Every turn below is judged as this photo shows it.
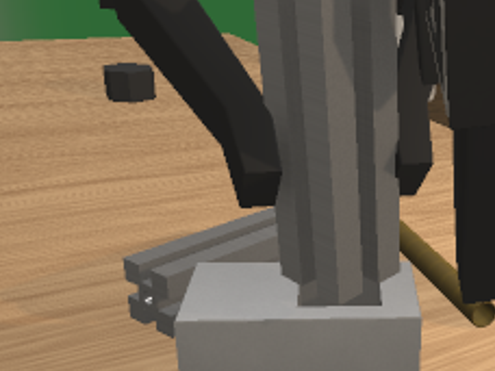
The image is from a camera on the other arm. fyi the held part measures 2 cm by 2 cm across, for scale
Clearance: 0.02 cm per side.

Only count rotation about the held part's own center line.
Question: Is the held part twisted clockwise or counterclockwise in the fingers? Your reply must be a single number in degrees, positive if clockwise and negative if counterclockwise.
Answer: -29

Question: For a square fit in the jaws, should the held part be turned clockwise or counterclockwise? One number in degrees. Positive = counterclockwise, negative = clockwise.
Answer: -29

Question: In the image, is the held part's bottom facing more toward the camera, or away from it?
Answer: away
